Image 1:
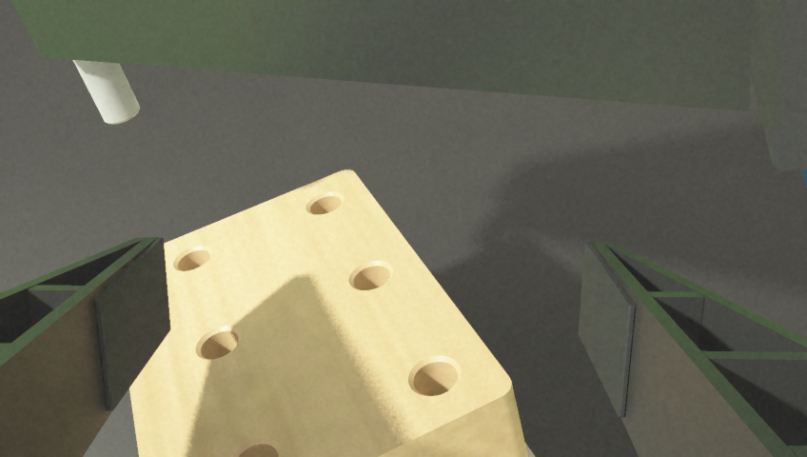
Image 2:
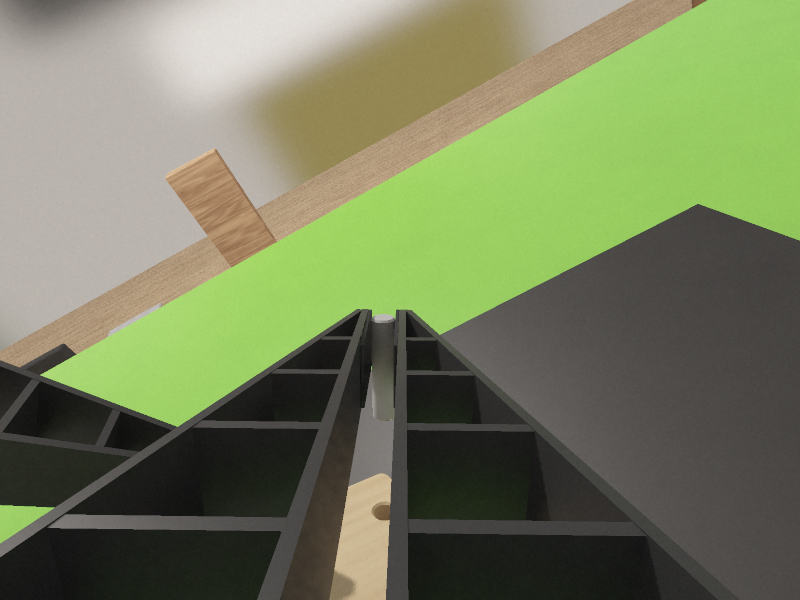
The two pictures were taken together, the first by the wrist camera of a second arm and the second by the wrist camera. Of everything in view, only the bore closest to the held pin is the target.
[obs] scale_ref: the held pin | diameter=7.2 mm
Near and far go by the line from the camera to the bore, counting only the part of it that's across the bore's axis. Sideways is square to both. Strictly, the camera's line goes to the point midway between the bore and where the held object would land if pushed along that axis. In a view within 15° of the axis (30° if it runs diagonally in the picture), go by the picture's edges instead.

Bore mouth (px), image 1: (192, 258)
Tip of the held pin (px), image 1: (123, 116)
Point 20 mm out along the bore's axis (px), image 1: (155, 182)
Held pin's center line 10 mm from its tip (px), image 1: (100, 69)
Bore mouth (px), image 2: (384, 510)
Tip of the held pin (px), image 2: (384, 416)
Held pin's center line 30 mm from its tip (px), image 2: (383, 325)
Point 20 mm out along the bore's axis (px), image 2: (384, 459)
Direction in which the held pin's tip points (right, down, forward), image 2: [0.00, 0.96, 0.28]
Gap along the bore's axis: 36 mm
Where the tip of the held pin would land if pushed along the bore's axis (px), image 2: (384, 511)
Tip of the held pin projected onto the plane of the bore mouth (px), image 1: (192, 258)
